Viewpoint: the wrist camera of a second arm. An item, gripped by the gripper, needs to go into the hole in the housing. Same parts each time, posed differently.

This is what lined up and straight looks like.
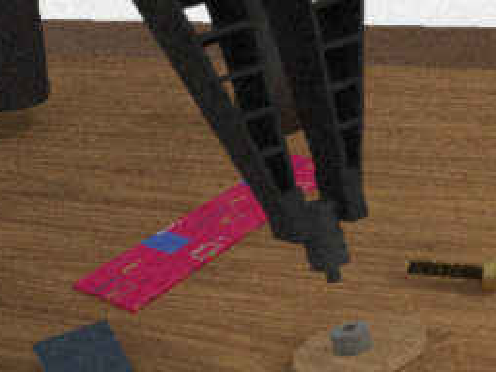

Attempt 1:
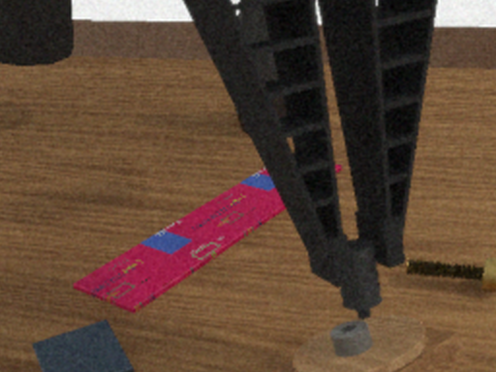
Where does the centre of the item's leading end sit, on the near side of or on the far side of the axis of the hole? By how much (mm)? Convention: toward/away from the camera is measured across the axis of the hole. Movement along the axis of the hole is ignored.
Far side, 6 mm
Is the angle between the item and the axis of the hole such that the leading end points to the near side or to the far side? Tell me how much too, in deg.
Far side, 5°
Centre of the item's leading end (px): [364, 316]
